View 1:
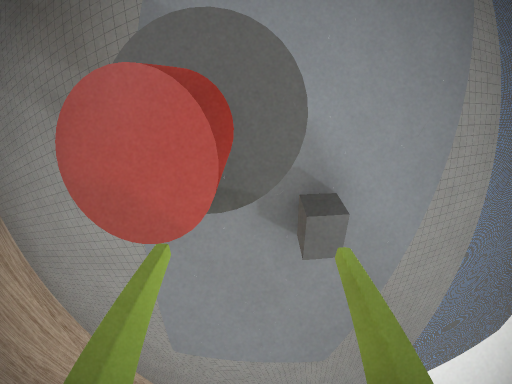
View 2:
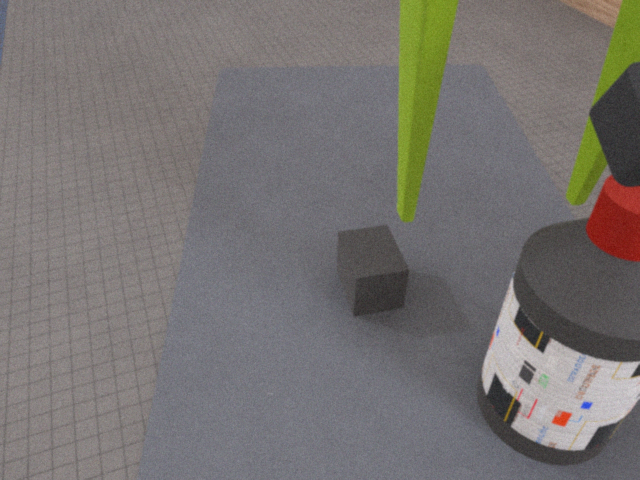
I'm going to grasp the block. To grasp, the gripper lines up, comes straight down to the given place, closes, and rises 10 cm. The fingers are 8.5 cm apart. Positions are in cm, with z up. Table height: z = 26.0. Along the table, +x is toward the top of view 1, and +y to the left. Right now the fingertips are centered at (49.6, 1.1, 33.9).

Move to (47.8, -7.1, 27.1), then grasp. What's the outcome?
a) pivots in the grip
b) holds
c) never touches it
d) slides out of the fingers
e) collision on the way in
e
